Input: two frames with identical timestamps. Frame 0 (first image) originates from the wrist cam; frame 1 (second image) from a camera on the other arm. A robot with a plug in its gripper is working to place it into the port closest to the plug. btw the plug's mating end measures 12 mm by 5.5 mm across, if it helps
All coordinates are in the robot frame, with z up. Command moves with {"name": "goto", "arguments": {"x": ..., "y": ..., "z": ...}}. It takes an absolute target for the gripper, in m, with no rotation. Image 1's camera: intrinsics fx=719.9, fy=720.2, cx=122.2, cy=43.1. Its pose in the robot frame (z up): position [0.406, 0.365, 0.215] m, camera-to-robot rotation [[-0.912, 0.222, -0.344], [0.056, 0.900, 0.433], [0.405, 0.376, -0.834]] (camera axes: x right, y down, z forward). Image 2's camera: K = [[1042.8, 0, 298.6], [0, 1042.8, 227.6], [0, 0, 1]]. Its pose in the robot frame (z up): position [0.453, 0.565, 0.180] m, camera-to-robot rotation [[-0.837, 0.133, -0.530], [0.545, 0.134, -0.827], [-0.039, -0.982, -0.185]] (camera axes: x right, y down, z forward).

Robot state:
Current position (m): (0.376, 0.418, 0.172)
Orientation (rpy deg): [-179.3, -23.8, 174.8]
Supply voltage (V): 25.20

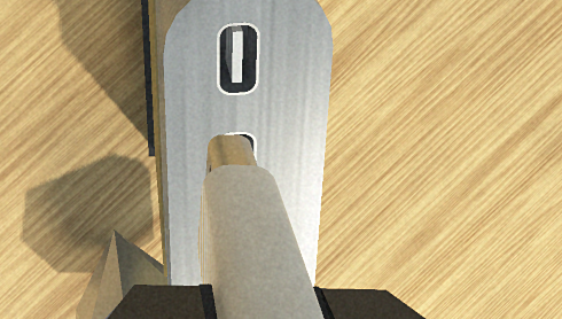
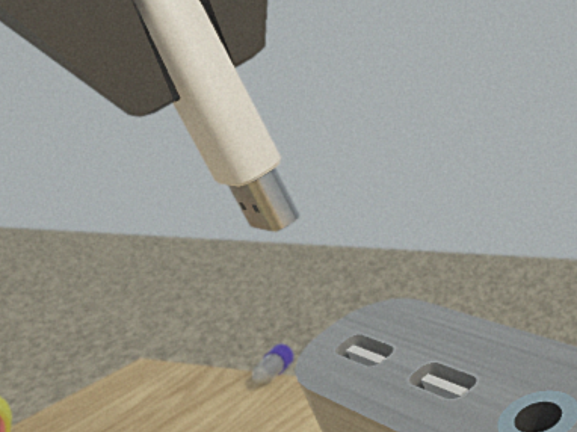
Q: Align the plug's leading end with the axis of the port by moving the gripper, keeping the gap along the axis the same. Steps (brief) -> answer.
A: Now at (0.376, 0.418, 0.172)
Move by (-0.005, -0.001, 0.002)
x: 0.376 - 0.005 = 0.371
y: 0.418 - 0.001 = 0.417
z: 0.172 + 0.002 = 0.174
Answer: {"name": "goto", "arguments": {"x": 0.371, "y": 0.417, "z": 0.174}}
